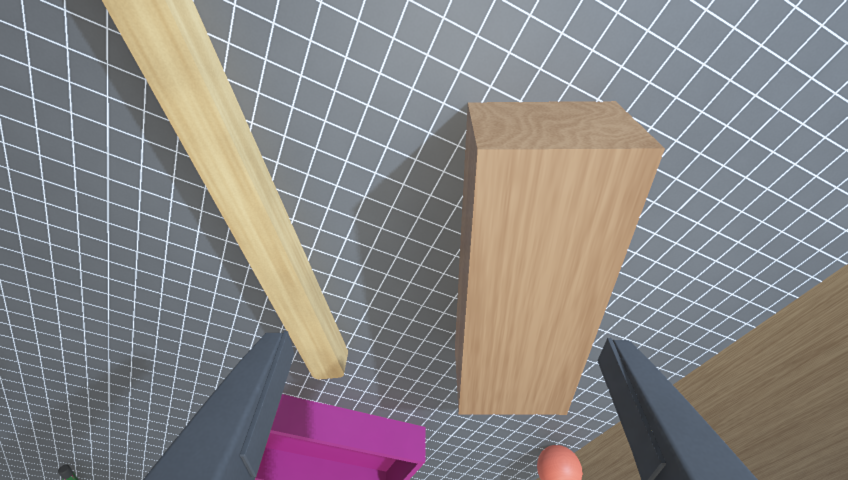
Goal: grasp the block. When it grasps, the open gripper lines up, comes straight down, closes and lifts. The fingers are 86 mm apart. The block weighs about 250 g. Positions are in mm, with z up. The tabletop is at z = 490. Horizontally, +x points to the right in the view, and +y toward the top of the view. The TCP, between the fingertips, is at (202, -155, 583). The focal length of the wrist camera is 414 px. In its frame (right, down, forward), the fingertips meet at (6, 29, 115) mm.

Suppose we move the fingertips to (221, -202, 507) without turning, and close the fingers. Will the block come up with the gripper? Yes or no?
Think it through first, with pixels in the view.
Open fingertips: (388, 279) and (563, 283)
Their height above the table: 17 mm
Way in: a finger hits the block at (583, 316).
Answer: No
